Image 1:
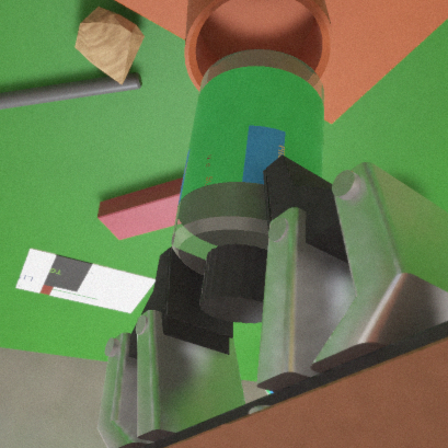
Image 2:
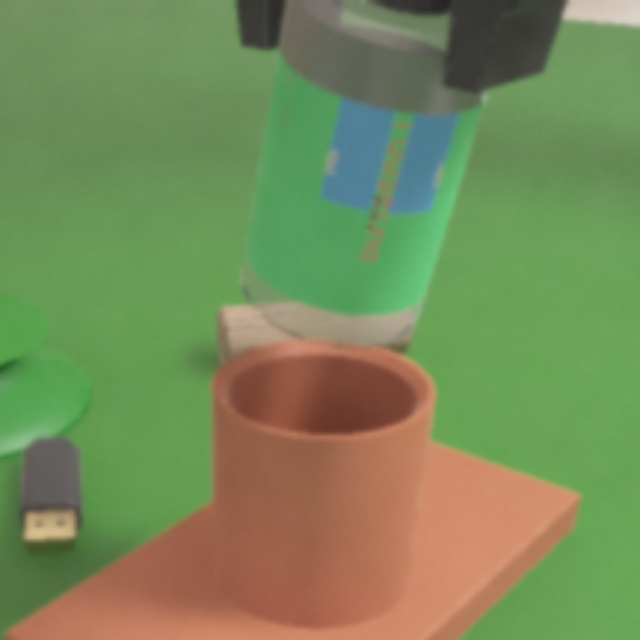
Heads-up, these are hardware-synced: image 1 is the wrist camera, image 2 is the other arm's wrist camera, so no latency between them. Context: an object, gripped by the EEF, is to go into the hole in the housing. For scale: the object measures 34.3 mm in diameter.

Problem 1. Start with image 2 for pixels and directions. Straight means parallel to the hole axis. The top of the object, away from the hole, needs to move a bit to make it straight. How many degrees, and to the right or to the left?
9° to the left
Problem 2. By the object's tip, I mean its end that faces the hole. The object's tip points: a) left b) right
a
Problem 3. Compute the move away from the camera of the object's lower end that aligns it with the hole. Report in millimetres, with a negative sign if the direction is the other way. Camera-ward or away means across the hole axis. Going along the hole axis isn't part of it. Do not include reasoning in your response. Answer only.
0
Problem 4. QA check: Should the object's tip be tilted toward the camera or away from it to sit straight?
The tip should be tilted 7° toward the camera.
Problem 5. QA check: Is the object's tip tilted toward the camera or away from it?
The tip is tilted 7° away from the camera.
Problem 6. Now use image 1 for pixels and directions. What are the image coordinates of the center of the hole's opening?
(259, 56)
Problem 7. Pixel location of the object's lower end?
(262, 91)
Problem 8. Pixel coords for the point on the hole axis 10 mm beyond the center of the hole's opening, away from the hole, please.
(260, 77)
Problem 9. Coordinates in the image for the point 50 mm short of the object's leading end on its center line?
(244, 253)
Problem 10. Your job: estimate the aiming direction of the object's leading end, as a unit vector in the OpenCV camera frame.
[0.13, -0.87, 0.48]
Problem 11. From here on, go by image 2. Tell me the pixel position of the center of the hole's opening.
(322, 385)
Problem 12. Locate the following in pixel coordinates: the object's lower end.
(327, 303)
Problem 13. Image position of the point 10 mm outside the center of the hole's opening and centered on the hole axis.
(325, 336)
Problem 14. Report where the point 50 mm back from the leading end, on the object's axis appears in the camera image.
(398, 7)
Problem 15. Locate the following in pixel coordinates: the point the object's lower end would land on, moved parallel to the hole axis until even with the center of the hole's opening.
(322, 385)
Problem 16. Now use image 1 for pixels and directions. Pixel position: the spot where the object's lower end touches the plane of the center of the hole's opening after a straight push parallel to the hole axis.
(258, 56)
